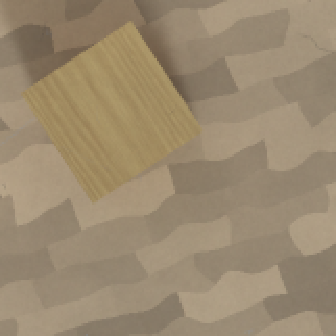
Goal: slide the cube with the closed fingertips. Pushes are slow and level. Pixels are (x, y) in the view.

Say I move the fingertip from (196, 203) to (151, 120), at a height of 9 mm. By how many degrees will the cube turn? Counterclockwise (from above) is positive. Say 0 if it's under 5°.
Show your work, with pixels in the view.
In the view, it goes mostly up.
The center of mass is at (114, 111).
The push's line passes right of the center of mass.
Pushing up, right of the center of mass, turns it counterclockwise.
Answer: 22
